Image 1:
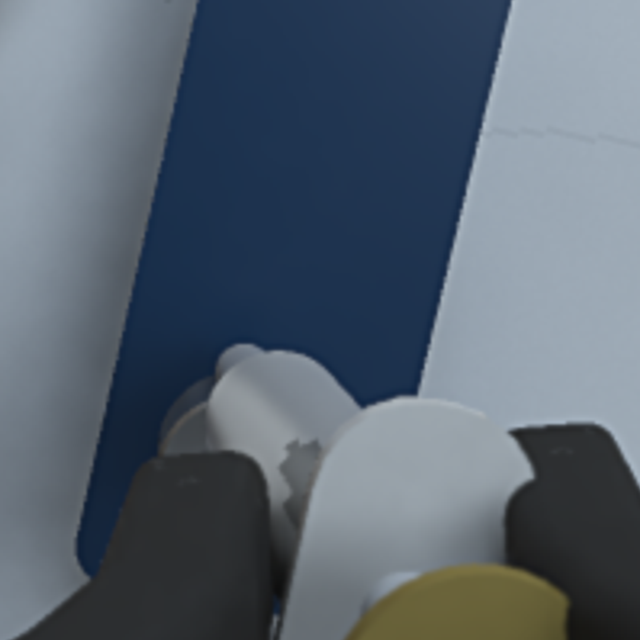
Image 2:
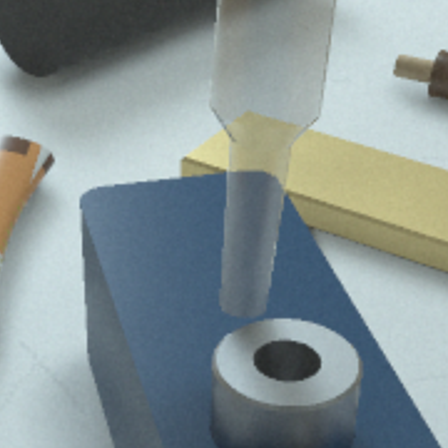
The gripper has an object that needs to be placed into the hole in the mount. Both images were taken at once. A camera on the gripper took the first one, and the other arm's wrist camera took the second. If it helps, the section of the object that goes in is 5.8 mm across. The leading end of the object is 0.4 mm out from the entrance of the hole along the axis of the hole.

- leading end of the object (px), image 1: (243, 371)
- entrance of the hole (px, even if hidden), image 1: (241, 477)
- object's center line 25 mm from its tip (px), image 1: (283, 432)
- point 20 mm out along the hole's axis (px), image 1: (245, 556)
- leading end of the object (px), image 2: (242, 306)
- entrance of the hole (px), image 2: (287, 360)
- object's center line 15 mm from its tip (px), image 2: (258, 167)
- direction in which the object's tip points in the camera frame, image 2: [-0.06, 0.83, 0.56]
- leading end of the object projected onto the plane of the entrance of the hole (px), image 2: (242, 309)
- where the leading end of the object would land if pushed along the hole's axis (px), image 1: (243, 370)
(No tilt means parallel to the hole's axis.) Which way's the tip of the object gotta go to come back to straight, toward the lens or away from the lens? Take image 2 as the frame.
Away
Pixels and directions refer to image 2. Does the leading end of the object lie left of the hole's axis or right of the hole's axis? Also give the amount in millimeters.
4.7 mm left
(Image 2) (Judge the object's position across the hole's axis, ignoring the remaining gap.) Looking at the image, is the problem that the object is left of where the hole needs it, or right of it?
It's left of it.
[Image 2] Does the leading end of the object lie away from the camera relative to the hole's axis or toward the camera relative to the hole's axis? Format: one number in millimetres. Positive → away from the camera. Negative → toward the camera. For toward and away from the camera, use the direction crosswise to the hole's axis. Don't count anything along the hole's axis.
8.0
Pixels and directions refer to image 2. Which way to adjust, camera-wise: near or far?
Near.
